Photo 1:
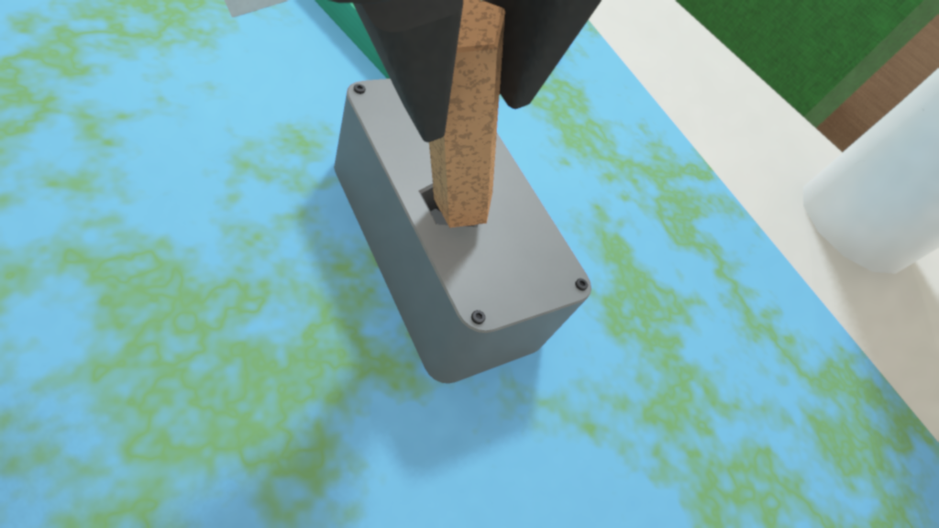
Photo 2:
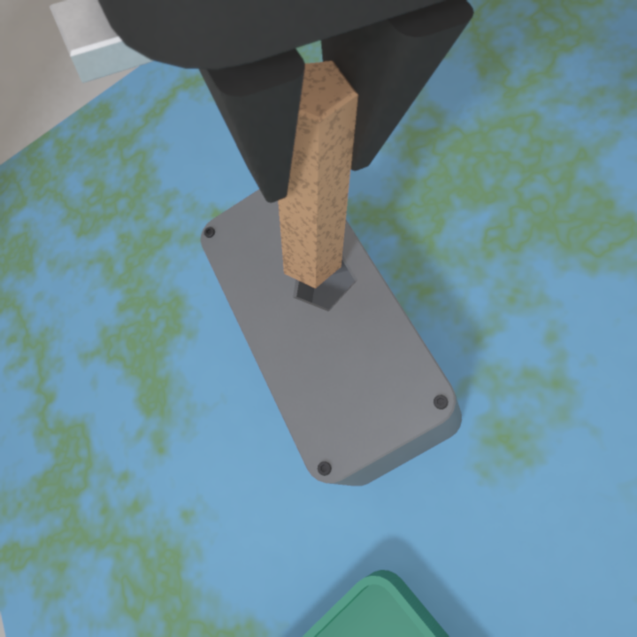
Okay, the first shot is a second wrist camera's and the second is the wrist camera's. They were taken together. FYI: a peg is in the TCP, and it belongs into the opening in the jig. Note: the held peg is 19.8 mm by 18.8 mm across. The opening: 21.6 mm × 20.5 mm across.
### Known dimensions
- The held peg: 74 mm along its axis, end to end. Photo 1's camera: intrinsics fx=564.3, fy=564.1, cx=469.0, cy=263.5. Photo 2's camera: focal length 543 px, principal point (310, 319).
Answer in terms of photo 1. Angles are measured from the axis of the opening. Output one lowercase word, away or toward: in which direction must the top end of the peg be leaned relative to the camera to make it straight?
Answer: away

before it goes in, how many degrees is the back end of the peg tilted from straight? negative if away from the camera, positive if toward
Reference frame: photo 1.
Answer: +14°

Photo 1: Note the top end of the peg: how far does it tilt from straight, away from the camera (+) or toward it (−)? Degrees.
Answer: -14°

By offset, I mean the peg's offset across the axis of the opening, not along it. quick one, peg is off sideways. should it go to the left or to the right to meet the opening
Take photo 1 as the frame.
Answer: to the left

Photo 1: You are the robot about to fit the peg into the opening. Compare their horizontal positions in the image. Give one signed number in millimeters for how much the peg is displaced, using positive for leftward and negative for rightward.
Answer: -4 mm

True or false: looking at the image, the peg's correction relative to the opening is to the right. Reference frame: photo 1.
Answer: False

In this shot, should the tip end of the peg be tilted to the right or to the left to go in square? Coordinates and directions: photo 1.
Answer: It should be tilted to the left.

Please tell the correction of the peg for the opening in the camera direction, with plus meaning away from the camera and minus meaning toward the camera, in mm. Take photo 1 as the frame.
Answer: +3 mm
